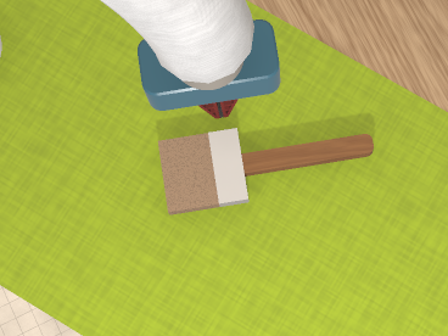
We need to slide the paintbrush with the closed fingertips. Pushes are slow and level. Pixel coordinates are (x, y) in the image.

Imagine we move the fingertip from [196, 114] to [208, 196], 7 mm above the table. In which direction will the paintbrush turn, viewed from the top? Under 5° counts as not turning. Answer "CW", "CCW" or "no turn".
CCW
